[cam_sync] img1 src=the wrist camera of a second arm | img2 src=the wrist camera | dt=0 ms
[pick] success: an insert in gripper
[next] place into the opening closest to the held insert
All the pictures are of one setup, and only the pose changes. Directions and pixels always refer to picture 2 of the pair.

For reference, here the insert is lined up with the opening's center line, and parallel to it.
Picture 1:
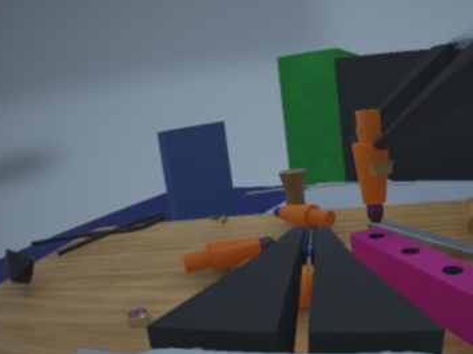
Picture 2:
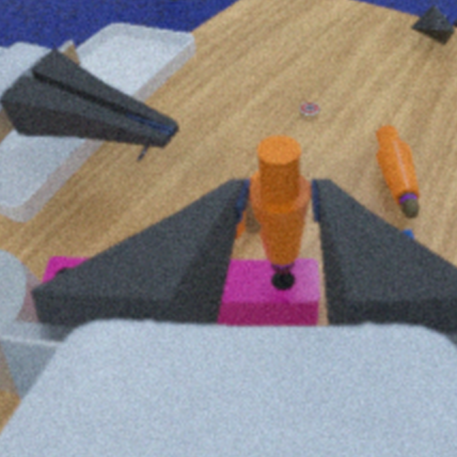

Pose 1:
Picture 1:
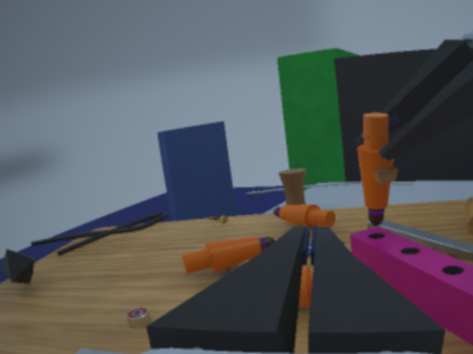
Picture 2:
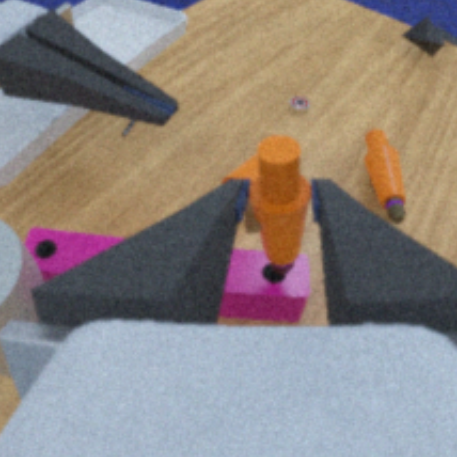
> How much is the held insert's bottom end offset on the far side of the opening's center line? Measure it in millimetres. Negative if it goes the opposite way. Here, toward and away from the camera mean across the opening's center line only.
-1.6
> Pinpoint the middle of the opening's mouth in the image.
x=274, y=273

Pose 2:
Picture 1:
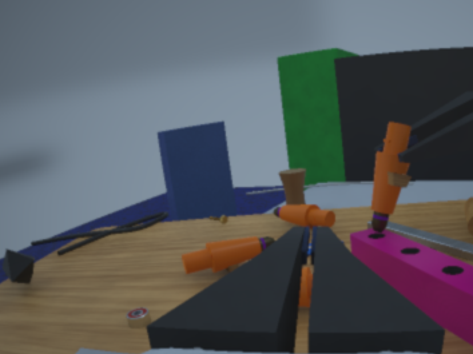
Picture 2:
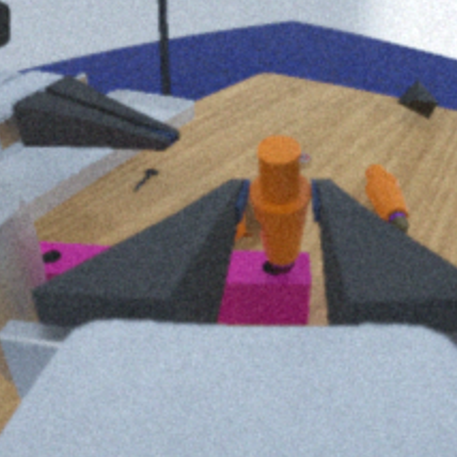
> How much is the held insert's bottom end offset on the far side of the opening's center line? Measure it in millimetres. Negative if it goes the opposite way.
-3.5
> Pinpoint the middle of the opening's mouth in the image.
x=274, y=267

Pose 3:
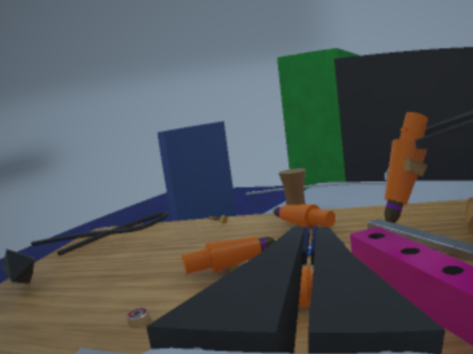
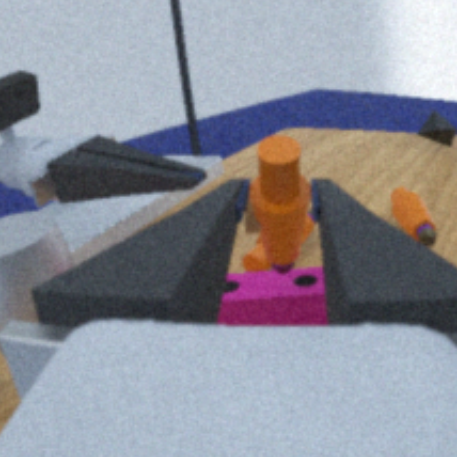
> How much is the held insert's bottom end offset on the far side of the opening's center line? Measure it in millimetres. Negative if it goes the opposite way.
-4.7
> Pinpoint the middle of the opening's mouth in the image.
x=305, y=280

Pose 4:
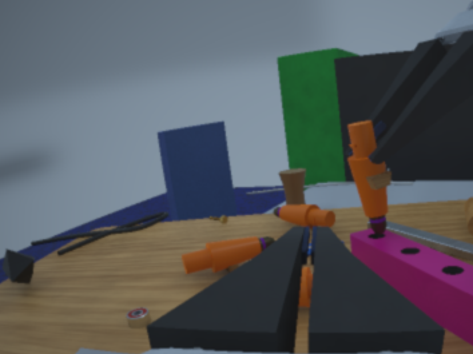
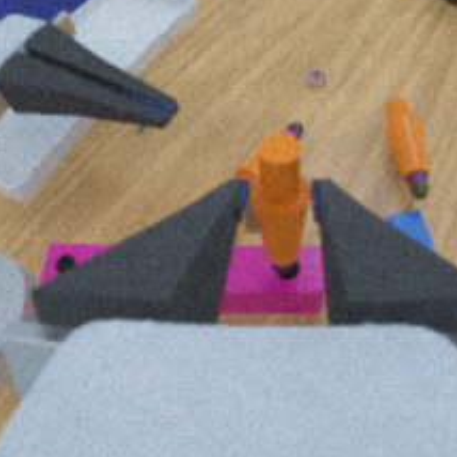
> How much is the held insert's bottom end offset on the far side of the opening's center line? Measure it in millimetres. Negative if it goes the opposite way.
-1.4
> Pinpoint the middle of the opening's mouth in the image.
x=287, y=268
